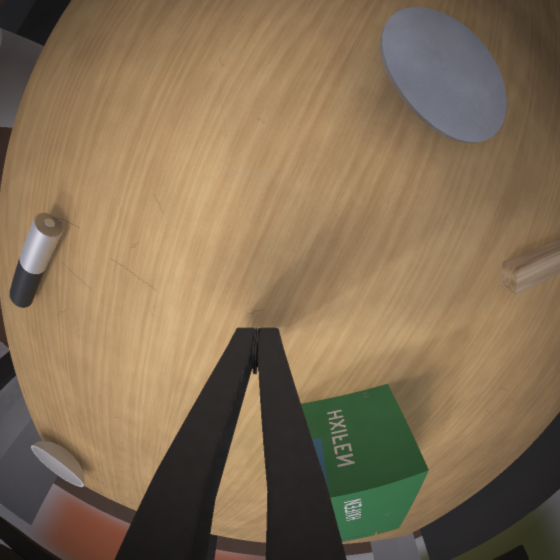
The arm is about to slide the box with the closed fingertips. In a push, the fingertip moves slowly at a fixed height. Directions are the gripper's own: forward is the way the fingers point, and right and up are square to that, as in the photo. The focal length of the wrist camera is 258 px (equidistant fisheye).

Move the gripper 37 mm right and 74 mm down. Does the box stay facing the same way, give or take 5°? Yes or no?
Yes
